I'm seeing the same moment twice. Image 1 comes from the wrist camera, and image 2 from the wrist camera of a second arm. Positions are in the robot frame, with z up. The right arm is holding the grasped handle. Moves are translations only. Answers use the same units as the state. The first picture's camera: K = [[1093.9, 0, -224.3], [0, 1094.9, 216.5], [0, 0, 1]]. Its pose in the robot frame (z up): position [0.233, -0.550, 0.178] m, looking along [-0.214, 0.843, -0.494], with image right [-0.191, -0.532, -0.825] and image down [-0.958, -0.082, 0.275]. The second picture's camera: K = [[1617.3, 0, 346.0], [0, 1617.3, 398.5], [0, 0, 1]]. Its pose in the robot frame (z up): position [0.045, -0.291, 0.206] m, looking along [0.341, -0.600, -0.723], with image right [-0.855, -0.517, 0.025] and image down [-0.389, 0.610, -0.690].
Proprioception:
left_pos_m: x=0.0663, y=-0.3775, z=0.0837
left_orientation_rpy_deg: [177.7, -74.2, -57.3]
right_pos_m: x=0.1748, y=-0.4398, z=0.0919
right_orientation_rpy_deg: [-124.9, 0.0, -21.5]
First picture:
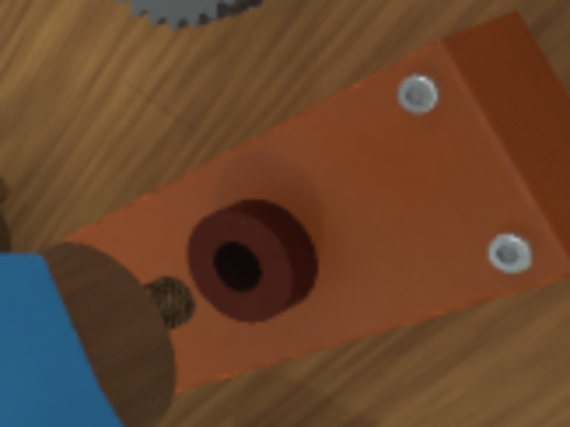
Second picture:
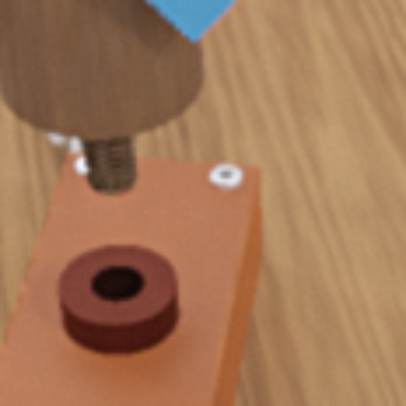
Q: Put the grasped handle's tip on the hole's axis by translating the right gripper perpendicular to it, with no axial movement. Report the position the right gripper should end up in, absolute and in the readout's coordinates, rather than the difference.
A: x=0.1738, y=-0.4373, z=0.0919
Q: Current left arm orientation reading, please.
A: [177.7, -74.2, -57.3]
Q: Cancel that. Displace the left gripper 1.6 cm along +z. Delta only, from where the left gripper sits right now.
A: x=0.0000, y=0.0000, z=0.0160
